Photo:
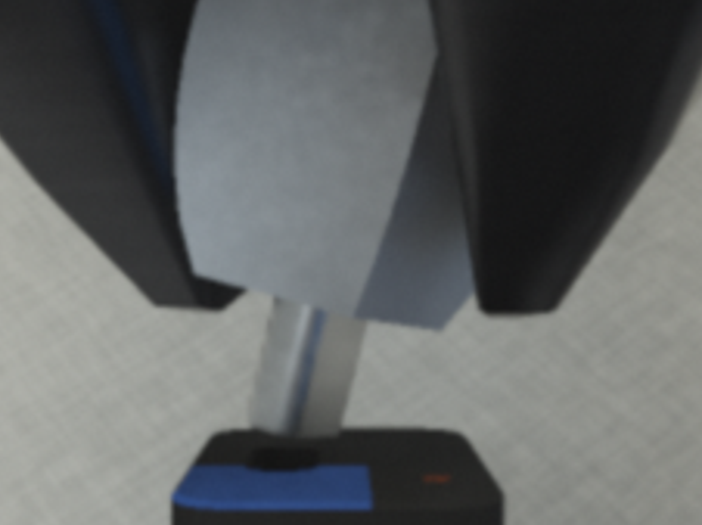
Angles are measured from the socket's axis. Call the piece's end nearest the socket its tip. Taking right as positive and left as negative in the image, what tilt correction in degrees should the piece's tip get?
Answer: 14°
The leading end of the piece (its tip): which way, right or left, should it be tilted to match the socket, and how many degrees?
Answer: Right, 14°
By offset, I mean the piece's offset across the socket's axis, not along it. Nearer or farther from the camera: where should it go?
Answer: farther
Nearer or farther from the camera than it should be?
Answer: nearer
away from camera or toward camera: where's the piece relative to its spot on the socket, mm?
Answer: toward camera, 1.9 mm
